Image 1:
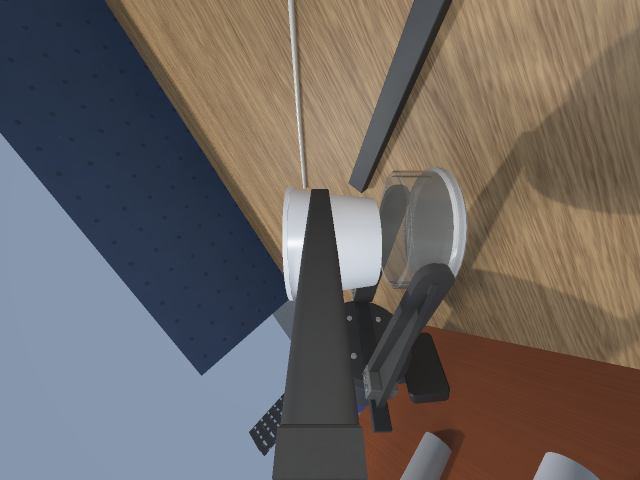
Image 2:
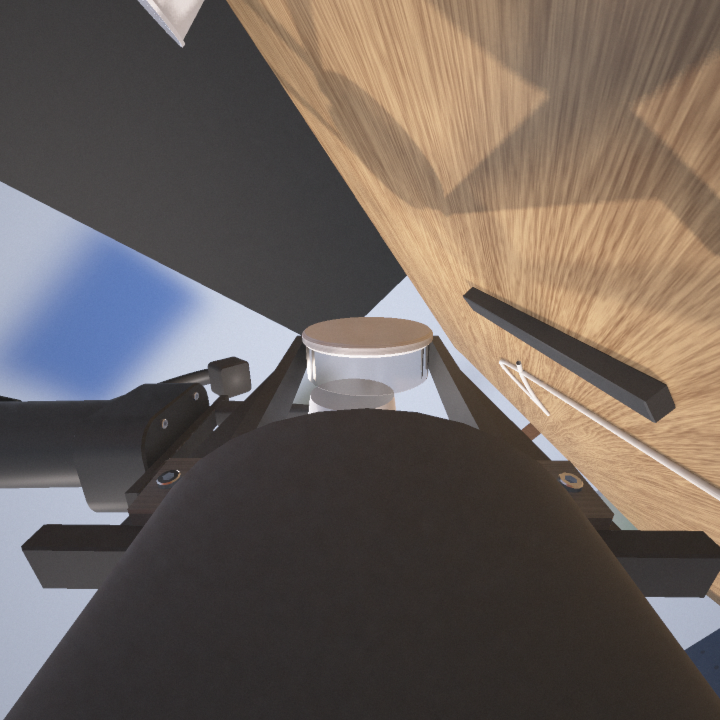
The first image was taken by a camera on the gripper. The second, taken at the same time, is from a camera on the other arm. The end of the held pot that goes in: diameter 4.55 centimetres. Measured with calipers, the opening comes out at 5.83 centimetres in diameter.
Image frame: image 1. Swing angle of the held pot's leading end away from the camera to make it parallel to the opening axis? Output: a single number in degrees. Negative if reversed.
0.1

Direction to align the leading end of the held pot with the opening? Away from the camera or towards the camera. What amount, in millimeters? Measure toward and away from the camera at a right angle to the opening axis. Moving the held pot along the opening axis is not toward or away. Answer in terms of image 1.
5.8 mm away

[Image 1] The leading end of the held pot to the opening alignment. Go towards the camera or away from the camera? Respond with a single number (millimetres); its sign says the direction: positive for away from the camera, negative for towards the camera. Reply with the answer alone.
5.8

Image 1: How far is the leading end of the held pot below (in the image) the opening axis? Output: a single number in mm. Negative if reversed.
6.3

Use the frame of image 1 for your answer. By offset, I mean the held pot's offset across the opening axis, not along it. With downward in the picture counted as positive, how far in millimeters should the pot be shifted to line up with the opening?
-6.3 mm

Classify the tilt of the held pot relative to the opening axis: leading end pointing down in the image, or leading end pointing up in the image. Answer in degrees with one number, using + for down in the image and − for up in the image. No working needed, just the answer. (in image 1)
-1.1

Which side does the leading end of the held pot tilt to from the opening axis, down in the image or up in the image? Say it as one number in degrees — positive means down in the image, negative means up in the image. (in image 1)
-1.1
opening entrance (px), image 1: [390, 230]
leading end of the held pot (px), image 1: [371, 241]
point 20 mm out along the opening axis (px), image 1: [354, 230]
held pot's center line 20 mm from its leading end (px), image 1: [333, 242]
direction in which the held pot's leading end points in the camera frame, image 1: [1.00, -0.02, 0.00]
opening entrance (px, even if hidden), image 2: [367, 372]
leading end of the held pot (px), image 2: [352, 392]
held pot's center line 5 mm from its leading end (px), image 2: [352, 401]
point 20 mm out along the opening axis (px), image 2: [368, 406]
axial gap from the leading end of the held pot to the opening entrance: 11.6 mm
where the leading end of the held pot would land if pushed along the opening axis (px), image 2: [351, 372]
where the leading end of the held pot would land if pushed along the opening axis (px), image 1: [393, 241]
